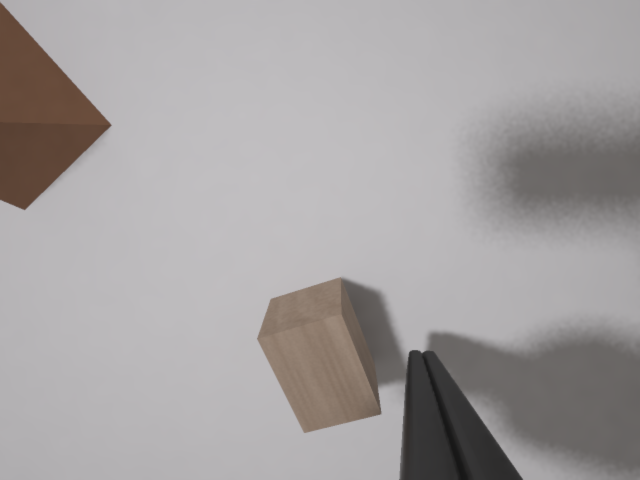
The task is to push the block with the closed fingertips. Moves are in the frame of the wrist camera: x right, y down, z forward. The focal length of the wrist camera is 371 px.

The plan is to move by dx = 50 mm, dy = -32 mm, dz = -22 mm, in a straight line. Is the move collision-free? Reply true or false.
true

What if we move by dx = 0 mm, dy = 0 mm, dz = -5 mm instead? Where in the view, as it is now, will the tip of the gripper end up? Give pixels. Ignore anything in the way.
[423, 369]

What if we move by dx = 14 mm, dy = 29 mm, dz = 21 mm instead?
[441, 420]

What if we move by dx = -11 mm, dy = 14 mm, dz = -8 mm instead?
[391, 418]
